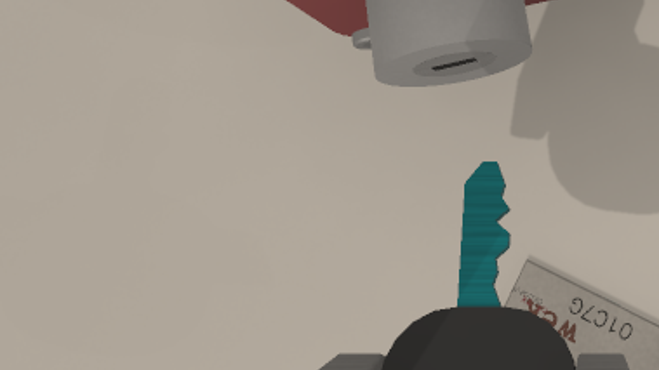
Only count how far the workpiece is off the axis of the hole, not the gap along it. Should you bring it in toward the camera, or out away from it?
Out away from it

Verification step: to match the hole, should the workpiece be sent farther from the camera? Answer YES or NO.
YES

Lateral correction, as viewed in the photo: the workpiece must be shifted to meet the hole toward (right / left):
Left

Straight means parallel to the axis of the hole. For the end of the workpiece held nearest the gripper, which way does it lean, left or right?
left

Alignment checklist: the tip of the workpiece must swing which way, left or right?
left

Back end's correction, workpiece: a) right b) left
a
